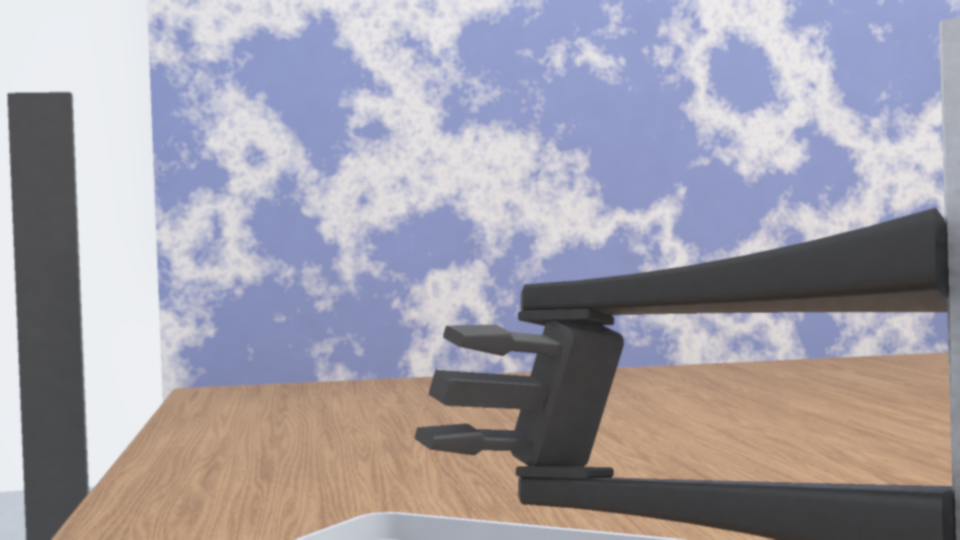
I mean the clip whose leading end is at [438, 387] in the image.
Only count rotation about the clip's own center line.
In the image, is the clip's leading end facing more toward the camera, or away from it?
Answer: toward
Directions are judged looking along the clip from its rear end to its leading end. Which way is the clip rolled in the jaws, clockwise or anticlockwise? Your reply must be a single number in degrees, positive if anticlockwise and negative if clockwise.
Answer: 22
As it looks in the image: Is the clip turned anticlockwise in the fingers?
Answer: no
